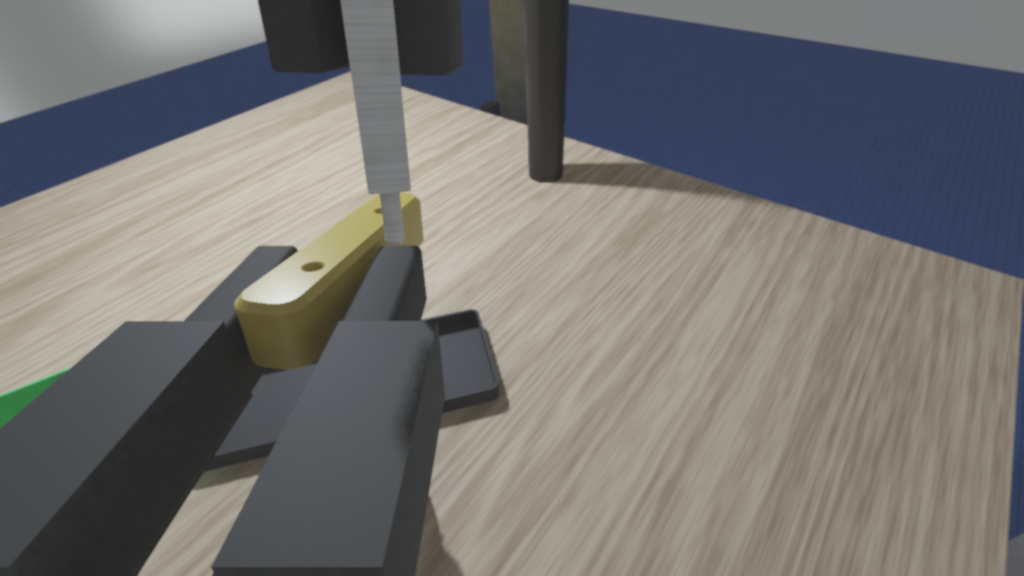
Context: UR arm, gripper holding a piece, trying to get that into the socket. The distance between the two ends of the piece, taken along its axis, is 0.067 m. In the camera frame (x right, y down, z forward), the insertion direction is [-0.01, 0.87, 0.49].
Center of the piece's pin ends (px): [390, 212]
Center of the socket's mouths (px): [352, 235]
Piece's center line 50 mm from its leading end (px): [367, 27]
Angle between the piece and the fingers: 0°
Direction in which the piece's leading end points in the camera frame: [-0.01, 0.87, 0.49]
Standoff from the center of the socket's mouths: 7 mm
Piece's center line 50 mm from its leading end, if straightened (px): [367, 27]
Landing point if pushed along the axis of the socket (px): [393, 235]
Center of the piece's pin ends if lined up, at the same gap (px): [348, 212]
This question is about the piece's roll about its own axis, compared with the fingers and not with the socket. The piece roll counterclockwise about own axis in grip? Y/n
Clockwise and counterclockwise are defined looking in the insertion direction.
Yes
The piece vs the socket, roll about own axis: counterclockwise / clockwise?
Counterclockwise
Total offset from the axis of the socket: 13 mm
